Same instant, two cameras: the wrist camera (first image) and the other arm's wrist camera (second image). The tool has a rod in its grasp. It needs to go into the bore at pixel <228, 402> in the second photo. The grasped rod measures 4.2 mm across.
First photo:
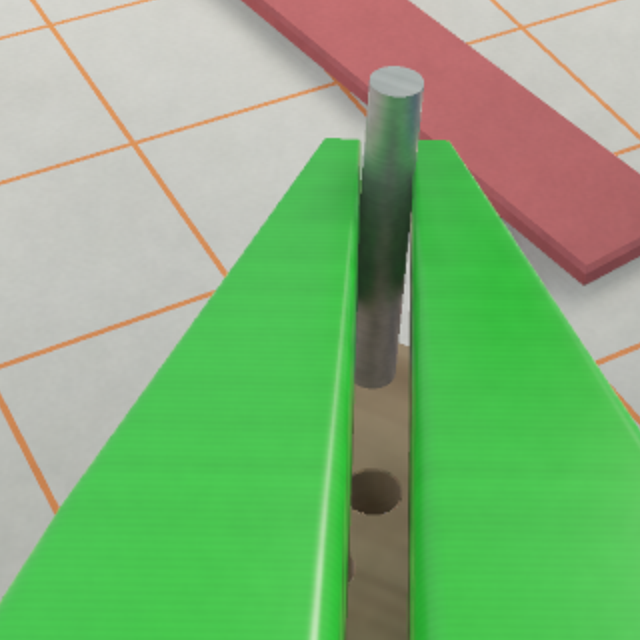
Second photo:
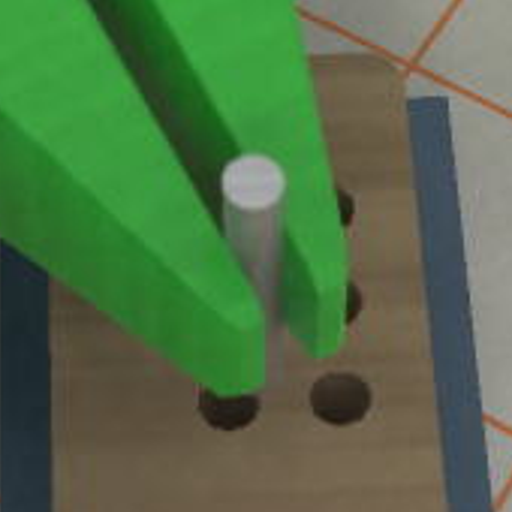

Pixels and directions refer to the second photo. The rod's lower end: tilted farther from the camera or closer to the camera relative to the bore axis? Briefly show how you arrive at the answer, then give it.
If it were straight, the rod would be seen about 28° from end-on
It's seen about 26° from end-on
Its rear end leans 28 - 26 = 2° closer to the camera, so its lower end points farther from the camera
=> Farther
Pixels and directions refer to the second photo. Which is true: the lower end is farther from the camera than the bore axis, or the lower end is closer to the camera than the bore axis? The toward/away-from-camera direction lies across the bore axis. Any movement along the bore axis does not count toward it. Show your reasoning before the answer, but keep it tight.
The second photo: lower end at [256, 370], bore at [228, 402]
The first photo: lower end at [370, 371], bore at [372, 491]
Let g be the gap along the axis, d the offset away from the second photo's camera, and s the offset to the right in the second photo
s ≈ 2.2 mm
In the second photo it looks 2.4 mm out along the axis: 0.47 g + 0.89 d - 0.01 s = 2.4
In the first photo it looks 9.7 mm out along the axis: 0.66 g - 0.68 d + 0.33 s = 9.7
Solving: g = 10.6 mm, d = -2.9 mm
=> Closer
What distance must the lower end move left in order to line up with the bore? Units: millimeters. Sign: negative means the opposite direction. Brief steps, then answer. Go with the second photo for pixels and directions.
Lower end at [256, 370], bore at [228, 402]
Gap along the axis ≈ 10.7 mm
Pushed straight in, it lands at [256, 434]
Its miss has a component of 27.8 px right
Scale that way ≈ 12.51 px/mm
Offset = 27.8 / 12.51 = 2.2 mm
=> 2.2
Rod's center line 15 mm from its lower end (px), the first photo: [383, 231]
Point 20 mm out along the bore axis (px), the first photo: [382, 320]
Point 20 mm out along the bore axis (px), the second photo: [225, 276]
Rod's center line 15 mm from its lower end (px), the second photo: [254, 280]
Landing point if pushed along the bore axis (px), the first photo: [366, 458]
